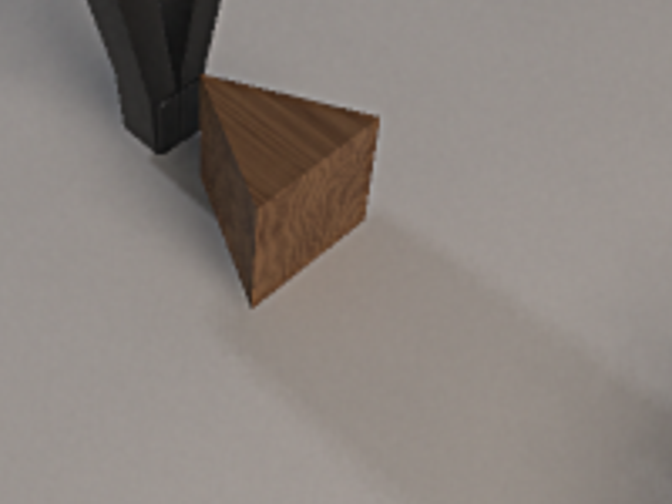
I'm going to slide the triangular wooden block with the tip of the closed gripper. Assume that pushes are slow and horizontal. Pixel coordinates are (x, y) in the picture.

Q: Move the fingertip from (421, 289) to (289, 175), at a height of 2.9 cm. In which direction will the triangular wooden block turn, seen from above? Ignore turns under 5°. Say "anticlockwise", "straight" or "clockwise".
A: straight
